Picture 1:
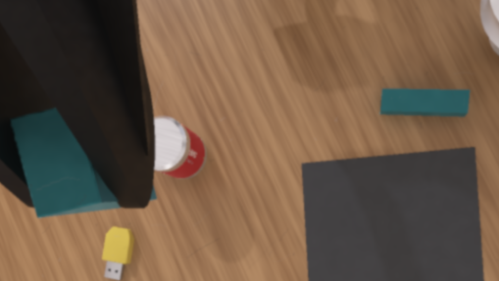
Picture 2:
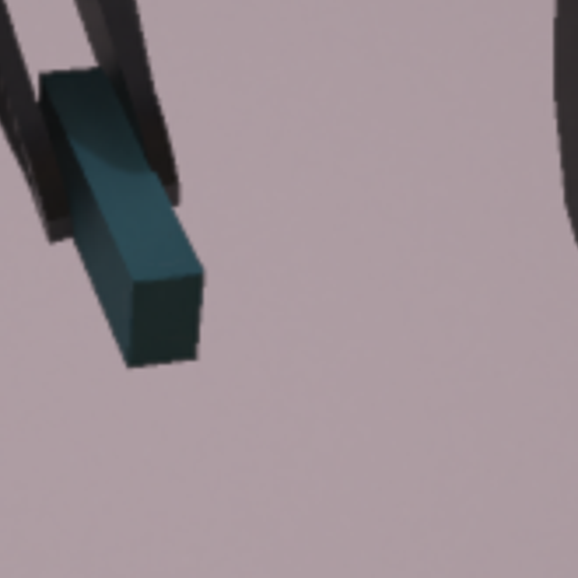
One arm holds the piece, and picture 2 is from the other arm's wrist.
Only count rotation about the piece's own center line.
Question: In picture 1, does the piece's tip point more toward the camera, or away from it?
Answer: away
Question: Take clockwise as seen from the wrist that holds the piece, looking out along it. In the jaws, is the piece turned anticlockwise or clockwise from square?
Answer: anticlockwise
